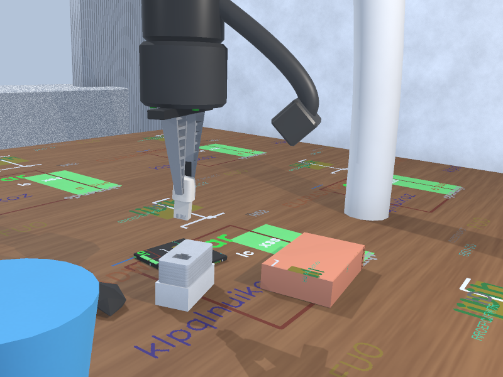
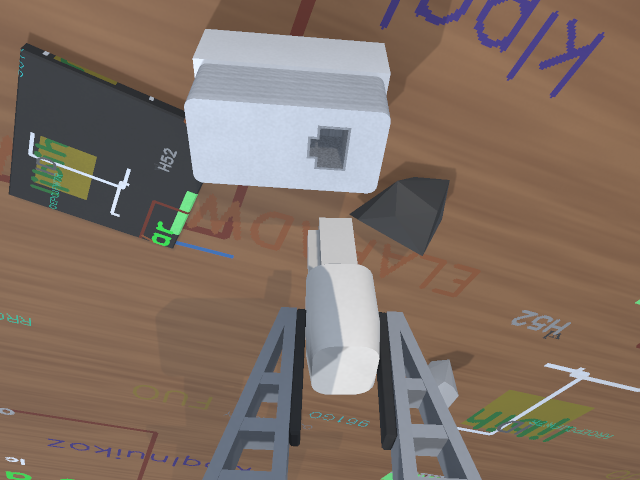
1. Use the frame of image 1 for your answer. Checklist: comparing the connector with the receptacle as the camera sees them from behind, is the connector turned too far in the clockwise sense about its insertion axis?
No

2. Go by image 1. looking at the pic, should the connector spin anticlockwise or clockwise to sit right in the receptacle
clockwise

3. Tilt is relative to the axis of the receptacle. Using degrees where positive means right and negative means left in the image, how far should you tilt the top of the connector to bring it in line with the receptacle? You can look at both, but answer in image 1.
-3°

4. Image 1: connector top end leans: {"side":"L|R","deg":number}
{"side":"R","deg":3}

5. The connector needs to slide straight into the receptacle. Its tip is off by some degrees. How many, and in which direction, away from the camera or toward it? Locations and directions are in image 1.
3 degrees, away from the camera.
